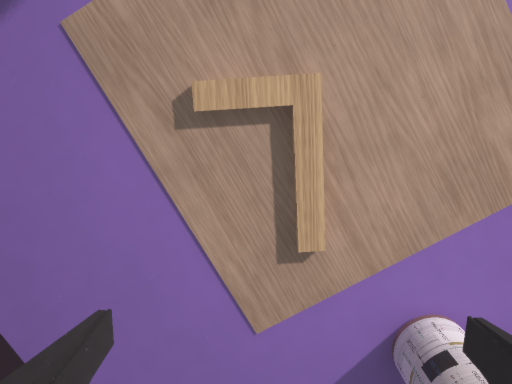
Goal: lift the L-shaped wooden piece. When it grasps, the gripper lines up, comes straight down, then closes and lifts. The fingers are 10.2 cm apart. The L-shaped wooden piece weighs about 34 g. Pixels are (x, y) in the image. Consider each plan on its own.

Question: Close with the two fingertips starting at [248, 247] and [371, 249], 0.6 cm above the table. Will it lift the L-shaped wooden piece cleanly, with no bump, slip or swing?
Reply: Yes

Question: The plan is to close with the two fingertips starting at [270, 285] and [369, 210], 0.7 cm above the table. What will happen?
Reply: It slips out as the fingers close.

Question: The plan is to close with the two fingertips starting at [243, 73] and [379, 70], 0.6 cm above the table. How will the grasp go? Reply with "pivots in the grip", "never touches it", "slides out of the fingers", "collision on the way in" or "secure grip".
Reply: collision on the way in

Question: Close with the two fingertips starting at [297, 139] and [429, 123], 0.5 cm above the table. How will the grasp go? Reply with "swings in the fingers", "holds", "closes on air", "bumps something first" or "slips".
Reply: bumps something first
